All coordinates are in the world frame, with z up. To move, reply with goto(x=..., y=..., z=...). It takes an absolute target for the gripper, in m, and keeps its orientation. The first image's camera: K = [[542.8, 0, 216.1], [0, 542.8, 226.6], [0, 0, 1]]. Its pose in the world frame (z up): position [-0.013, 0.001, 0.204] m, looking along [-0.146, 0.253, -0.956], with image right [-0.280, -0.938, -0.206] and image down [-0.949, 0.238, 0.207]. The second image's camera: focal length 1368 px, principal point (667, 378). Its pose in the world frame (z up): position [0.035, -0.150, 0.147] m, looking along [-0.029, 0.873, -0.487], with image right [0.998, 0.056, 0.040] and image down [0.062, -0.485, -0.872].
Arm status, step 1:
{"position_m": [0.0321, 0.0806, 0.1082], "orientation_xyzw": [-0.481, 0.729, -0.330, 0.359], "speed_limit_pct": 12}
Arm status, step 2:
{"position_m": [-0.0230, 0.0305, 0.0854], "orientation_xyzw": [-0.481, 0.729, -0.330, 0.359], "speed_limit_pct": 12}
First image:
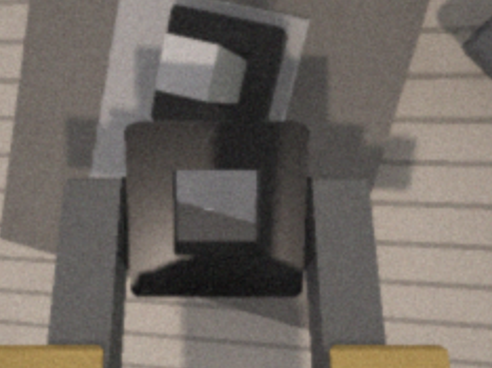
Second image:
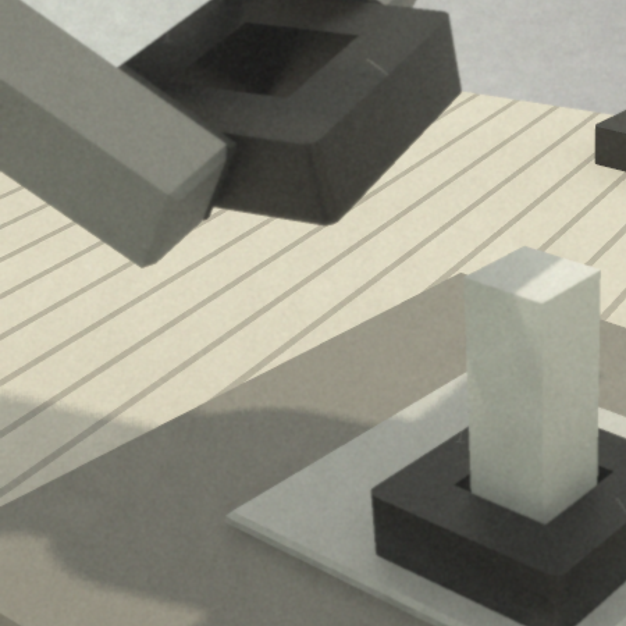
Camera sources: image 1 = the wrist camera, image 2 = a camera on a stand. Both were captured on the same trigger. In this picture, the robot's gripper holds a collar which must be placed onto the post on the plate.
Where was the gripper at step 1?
[0.0321, 0.0806, 0.1082]
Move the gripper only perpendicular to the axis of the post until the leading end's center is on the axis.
goto(x=0.0115, y=0.0332, z=0.0854)
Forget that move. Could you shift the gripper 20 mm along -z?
goto(x=-0.0230, y=0.0305, z=0.0654)
